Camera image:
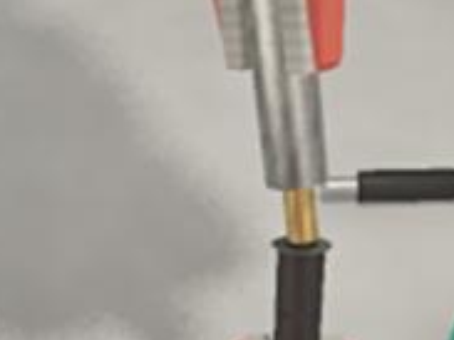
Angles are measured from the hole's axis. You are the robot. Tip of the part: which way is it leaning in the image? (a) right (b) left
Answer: a
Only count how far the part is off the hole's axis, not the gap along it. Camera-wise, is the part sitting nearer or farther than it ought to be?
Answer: nearer
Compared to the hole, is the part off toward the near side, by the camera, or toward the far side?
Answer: Toward the near side, 3.3 mm.
